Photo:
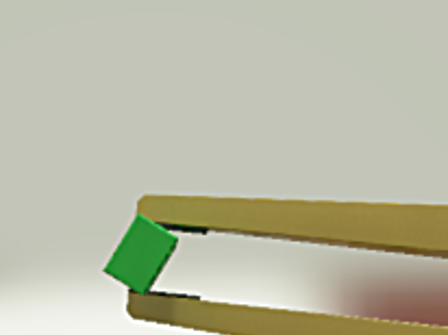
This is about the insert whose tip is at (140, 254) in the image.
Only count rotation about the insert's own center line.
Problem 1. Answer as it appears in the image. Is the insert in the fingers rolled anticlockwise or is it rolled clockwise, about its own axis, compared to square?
clockwise
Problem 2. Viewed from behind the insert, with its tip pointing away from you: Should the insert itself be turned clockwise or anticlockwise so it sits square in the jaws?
clockwise
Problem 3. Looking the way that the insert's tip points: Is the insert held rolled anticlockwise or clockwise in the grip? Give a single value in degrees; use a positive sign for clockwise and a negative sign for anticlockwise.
-25
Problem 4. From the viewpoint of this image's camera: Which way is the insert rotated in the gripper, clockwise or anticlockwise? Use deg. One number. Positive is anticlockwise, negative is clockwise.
-25
